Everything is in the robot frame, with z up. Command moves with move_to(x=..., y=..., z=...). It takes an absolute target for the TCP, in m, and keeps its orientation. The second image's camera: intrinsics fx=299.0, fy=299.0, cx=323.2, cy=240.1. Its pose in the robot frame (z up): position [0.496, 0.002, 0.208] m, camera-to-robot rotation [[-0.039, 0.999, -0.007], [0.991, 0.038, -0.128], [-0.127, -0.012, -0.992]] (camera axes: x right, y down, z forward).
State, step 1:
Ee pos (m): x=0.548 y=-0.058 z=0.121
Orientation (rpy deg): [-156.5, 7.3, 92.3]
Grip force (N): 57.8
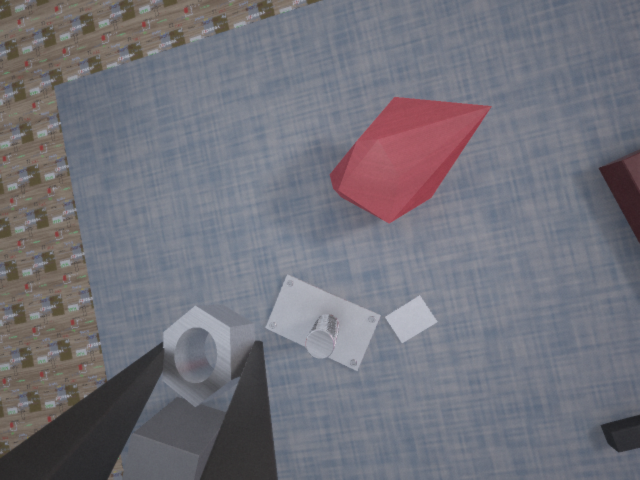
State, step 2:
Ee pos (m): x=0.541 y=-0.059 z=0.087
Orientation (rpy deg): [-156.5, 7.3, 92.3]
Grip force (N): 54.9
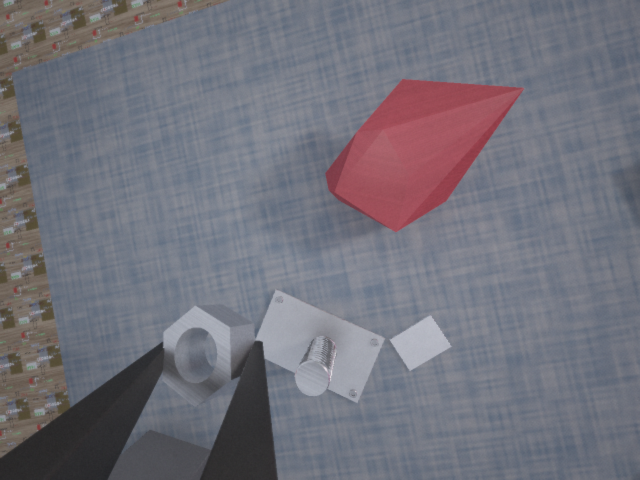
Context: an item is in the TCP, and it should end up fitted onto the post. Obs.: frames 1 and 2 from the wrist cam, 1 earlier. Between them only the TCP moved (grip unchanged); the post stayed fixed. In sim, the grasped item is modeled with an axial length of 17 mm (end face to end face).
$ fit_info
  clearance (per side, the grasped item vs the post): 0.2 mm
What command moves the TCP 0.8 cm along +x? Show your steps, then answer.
Now at x=0.541 y=-0.059 z=0.087
Move by x=0.008 y=0.000 z=0.000
x: 0.541 + 0.008 = 0.549
y: -0.059 + 0.000 = -0.059
z: 0.087 + 0.000 = 0.087
=> move_to(x=0.549, y=-0.059, z=0.087)
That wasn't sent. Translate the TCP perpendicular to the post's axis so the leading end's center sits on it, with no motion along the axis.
move_to(x=0.567, y=-0.025, z=0.087)
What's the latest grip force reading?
54.9 N
